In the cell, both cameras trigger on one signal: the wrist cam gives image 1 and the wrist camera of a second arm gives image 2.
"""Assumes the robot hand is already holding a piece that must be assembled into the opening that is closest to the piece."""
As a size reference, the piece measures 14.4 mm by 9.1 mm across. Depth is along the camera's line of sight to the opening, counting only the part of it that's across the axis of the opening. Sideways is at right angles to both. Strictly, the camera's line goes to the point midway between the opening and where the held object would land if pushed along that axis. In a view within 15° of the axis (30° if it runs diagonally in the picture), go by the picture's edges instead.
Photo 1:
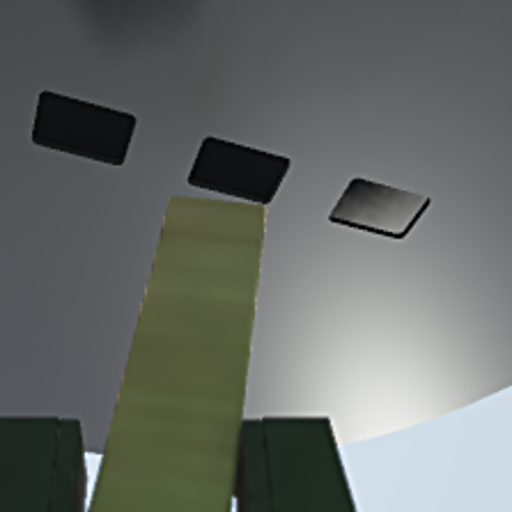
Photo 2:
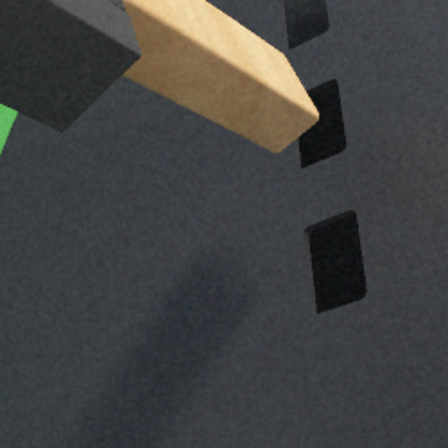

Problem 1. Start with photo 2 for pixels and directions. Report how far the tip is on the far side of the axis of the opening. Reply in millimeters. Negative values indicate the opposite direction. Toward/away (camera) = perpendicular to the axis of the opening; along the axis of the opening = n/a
-4

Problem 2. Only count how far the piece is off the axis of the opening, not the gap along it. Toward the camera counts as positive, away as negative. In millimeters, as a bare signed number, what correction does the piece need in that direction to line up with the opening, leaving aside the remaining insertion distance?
-4

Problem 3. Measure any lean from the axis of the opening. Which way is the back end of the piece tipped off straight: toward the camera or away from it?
The back end is tipped toward the camera.

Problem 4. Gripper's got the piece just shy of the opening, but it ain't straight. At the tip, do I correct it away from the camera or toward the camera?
Toward

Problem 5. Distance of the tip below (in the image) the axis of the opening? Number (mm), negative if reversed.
+1

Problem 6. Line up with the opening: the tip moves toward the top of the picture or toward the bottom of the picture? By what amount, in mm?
Up, 1 mm

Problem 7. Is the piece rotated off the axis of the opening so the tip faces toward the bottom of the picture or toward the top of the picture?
Up

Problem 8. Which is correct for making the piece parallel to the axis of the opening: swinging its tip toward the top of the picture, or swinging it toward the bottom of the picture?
Down

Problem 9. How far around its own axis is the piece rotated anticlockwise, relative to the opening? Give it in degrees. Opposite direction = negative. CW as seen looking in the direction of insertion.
+17
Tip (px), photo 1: (216, 225)
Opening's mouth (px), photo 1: (238, 171)
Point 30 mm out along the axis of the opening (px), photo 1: (249, 308)
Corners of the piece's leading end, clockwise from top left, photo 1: (169, 194), (267, 204), (260, 254), (168, 244)
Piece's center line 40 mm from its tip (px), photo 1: (176, 440)
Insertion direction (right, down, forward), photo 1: [0.01, -0.80, 0.60]
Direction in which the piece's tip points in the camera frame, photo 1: [0.16, -0.76, 0.63]
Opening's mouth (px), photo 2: (317, 123)
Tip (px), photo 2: (278, 102)
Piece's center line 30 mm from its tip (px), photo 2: (146, 23)
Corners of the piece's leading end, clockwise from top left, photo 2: (238, 88), (282, 51), (321, 118), (274, 156)
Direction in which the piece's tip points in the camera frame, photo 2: [0.50, 0.19, 0.85]
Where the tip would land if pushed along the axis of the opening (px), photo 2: (324, 140)
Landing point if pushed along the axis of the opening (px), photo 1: (213, 170)
